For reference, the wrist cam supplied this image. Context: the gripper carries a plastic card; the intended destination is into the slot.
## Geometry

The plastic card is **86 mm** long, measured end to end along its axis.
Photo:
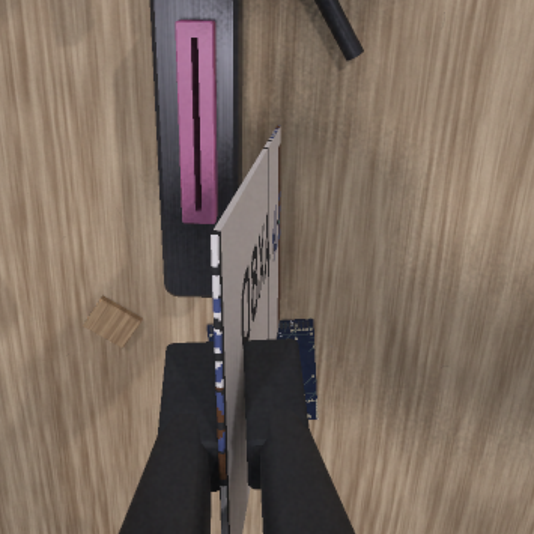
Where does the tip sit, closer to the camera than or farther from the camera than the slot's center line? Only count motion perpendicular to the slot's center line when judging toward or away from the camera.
farther
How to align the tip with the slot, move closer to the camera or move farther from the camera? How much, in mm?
14 mm closer
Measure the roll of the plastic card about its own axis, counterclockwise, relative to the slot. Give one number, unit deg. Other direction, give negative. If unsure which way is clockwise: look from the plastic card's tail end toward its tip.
2
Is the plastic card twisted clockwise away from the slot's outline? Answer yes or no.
No
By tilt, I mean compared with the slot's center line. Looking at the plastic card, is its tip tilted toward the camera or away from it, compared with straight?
away
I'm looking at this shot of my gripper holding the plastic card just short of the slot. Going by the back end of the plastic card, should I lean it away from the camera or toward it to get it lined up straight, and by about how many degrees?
Away from the camera, 3°
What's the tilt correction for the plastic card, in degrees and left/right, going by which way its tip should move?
7° left
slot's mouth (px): (196, 129)
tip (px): (278, 227)
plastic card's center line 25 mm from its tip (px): (269, 261)
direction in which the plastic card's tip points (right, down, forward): [0.12, -0.30, 0.95]
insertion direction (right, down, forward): [0.02, -0.37, 0.93]
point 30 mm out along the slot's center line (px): (184, 153)
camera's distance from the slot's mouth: 18.3 cm
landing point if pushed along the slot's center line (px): (276, 185)
